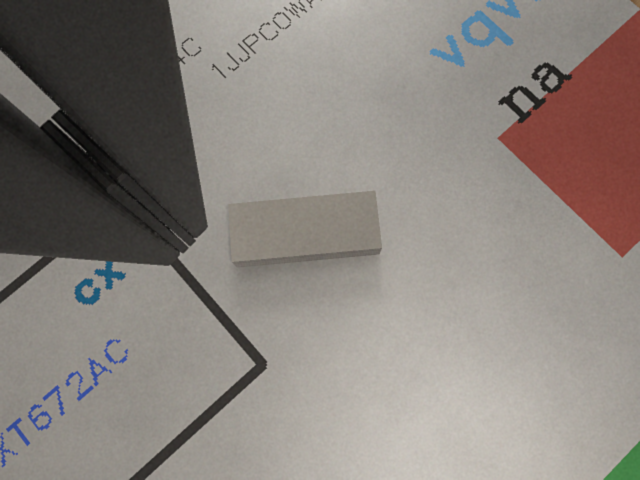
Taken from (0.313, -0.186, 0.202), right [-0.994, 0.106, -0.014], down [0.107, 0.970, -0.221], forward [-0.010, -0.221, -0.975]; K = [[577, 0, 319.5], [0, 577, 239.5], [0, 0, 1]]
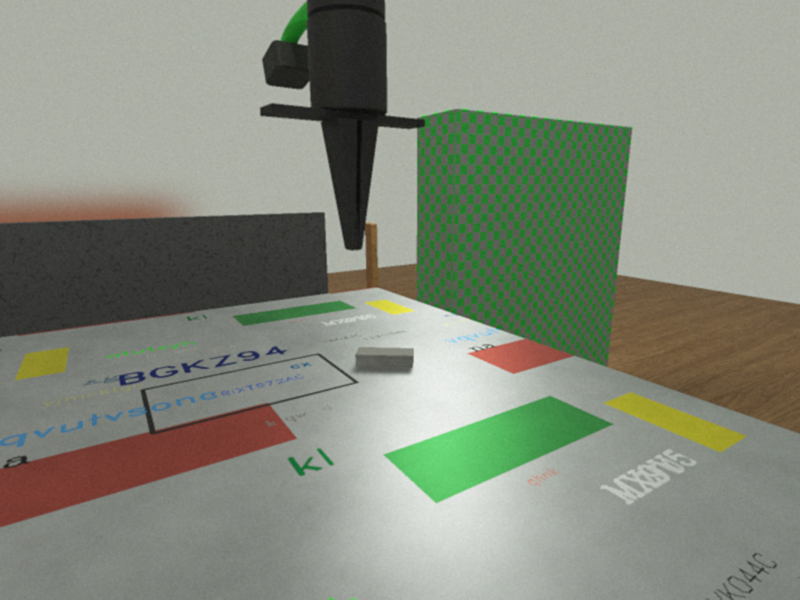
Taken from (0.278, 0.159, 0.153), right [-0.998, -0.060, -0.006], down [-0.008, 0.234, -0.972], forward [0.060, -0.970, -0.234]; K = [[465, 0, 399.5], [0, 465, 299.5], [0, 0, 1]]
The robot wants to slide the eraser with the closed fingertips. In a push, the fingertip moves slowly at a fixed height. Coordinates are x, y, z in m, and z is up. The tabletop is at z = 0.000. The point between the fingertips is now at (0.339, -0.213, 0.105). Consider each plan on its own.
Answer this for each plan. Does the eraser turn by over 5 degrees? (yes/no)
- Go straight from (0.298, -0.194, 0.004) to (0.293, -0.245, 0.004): yes
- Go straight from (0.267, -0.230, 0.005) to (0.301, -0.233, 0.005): no
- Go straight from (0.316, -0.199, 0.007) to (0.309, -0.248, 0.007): yes
